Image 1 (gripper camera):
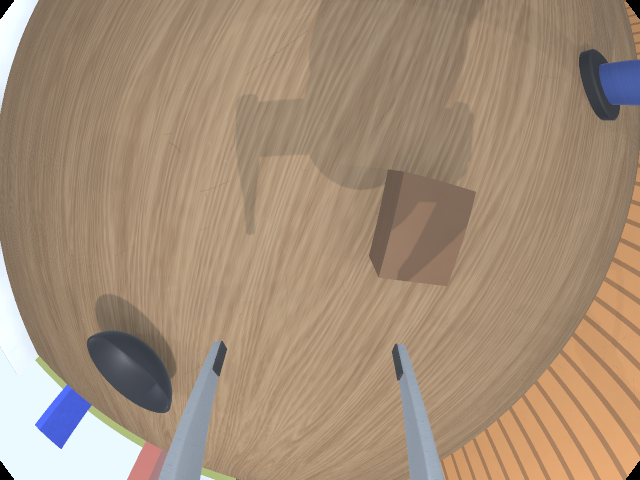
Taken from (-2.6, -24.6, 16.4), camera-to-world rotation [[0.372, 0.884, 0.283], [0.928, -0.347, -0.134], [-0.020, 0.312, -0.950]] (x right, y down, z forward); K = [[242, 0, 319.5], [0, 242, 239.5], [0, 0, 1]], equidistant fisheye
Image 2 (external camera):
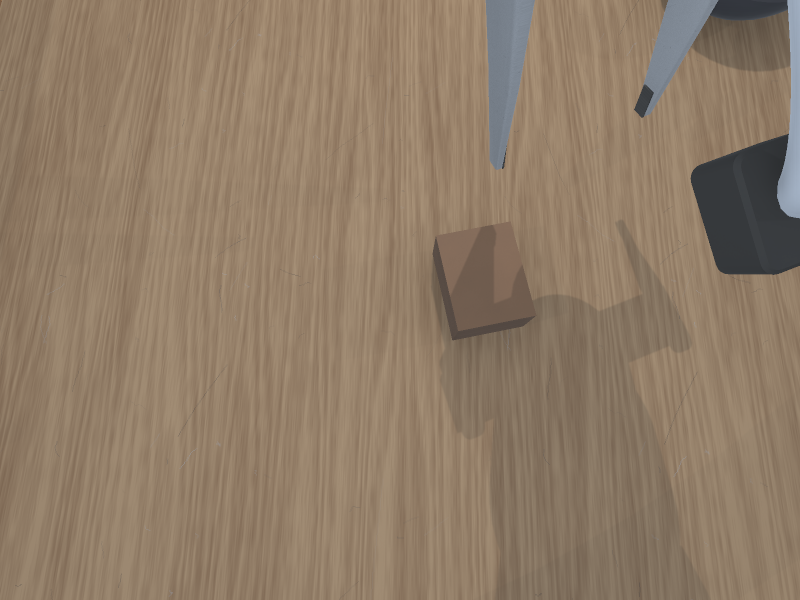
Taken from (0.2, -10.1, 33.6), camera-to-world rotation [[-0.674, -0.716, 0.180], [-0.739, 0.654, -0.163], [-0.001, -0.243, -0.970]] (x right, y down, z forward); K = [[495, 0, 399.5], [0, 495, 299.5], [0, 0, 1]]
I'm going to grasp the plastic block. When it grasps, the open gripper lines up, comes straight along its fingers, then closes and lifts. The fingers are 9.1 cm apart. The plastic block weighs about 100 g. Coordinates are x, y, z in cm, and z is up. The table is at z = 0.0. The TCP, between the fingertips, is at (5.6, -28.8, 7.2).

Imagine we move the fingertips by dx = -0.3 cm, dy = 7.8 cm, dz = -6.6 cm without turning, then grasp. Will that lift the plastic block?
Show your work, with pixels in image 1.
Open fingertips: (348, 250) and (461, 248)
Their height above the table: 0.5 cm
Way in: clear.
The fingers overlap it by 3.2 cm from their tips.
Width at the pads: 5.1 cm
Once gripped, the pads press on it head-on.
Weight: about 100 g
Center of mass: (419, 226)
The pads can hold that.
Answer: Yes
